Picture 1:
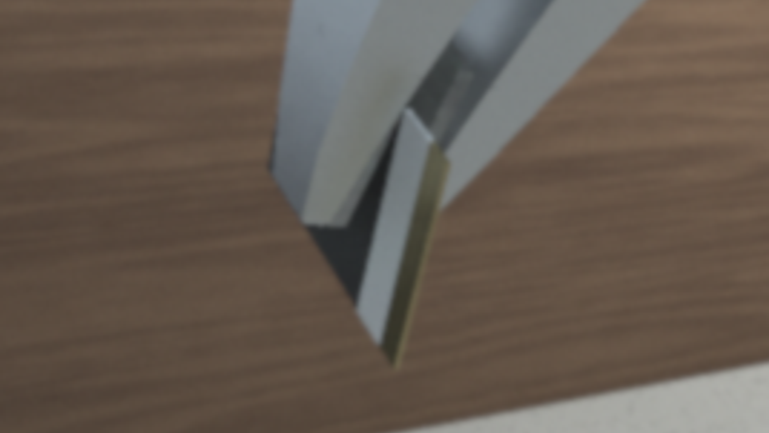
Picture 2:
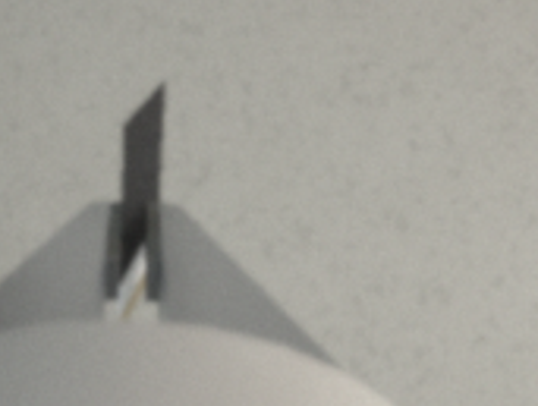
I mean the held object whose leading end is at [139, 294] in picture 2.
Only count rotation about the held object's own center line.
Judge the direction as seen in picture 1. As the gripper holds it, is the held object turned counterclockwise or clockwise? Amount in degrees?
14° counterclockwise

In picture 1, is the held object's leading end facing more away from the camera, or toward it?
Toward
